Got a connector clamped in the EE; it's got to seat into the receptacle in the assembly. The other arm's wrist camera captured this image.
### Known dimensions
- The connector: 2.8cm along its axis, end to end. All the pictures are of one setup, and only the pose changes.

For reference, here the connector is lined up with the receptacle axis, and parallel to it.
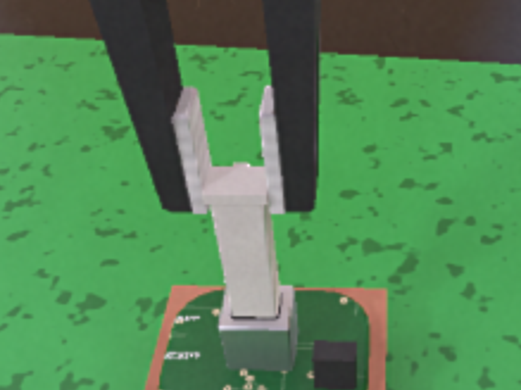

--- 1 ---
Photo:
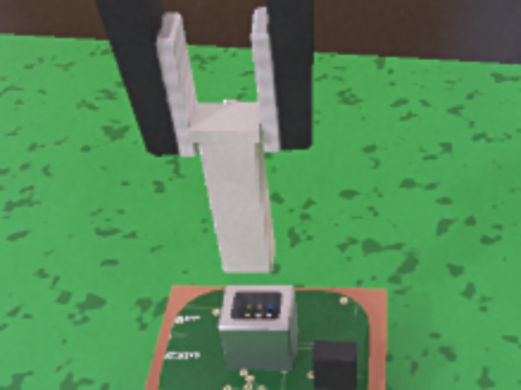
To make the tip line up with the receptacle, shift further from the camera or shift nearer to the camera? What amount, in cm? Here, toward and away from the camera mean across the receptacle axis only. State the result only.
0.0 cm

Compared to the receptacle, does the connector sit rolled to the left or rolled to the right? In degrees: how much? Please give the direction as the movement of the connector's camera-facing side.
0°

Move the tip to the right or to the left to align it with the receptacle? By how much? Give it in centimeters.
0.0 cm

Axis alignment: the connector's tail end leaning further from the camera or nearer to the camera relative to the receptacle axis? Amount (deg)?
0°

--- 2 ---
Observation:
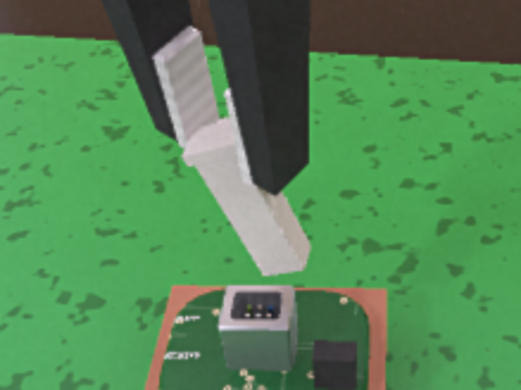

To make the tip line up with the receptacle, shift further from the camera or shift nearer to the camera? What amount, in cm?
nearer, 0.4 cm

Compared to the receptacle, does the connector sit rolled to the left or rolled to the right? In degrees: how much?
left, 8°

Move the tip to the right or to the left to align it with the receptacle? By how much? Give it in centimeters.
left, 0.7 cm

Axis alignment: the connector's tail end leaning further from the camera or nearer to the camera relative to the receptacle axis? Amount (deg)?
further, 4°
